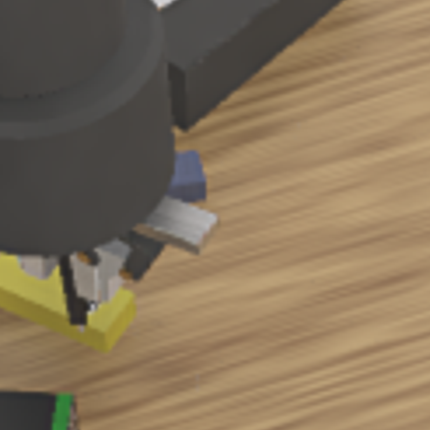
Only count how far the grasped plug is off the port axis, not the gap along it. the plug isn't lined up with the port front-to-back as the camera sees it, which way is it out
forward, toward the camera
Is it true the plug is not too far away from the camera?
Yes
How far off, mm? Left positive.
5.4 mm
